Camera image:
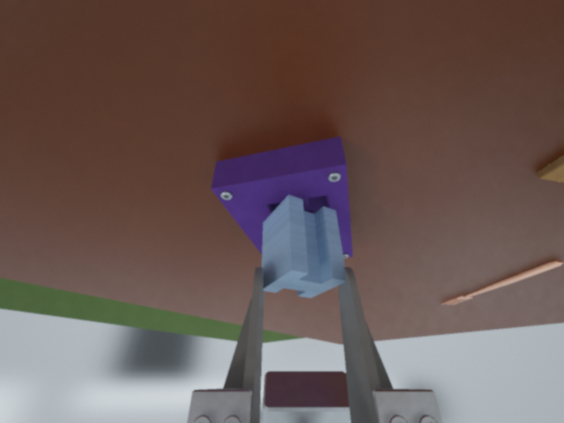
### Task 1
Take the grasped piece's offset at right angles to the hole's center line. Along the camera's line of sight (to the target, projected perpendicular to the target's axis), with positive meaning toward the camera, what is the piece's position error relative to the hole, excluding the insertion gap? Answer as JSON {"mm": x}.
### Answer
{"mm": 7}
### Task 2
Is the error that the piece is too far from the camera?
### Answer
No
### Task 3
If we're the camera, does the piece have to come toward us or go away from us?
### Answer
away from us
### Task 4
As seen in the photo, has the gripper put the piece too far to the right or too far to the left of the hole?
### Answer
It has put it too far to the left.
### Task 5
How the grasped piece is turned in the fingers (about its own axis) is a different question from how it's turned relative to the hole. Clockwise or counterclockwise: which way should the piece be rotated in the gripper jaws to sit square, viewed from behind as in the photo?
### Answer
Counterclockwise
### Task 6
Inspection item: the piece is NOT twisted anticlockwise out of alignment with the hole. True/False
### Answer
True
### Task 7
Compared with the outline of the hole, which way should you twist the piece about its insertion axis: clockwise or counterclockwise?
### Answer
Twist it counterclockwise.
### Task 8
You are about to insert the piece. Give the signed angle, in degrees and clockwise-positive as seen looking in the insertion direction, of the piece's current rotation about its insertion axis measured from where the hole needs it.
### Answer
+43.4°
